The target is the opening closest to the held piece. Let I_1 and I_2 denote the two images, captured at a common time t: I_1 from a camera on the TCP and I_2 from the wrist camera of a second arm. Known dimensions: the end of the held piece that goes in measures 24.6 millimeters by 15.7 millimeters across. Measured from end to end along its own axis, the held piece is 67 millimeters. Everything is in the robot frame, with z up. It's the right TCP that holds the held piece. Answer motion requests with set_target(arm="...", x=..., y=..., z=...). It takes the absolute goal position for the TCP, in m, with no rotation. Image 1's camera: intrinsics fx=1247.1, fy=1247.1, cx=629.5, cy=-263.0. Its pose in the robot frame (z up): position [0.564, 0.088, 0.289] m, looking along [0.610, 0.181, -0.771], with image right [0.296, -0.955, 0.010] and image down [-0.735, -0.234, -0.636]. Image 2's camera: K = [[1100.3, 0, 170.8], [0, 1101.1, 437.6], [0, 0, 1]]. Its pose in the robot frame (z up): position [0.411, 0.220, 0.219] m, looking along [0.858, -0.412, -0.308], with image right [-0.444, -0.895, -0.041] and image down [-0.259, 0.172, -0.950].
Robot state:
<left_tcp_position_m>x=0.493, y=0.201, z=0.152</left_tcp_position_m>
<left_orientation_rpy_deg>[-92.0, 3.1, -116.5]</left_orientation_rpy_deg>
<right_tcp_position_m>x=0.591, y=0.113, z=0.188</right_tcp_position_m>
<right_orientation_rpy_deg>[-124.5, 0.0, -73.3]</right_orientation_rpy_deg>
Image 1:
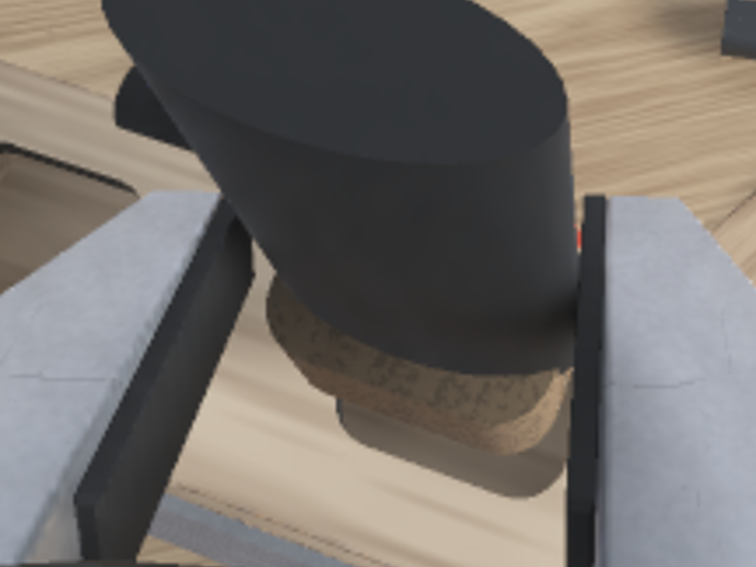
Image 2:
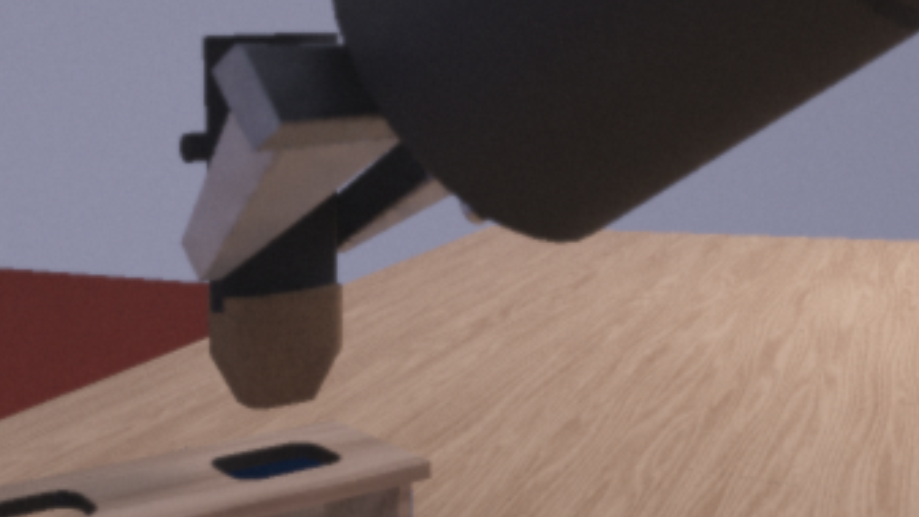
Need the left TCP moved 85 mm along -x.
set_target(arm="left", x=0.408, y=0.201, z=0.152)
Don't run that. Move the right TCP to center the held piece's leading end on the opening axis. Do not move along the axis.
set_target(arm="right", x=0.591, y=0.113, z=0.188)
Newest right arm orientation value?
[-124.5, 0.0, -73.3]
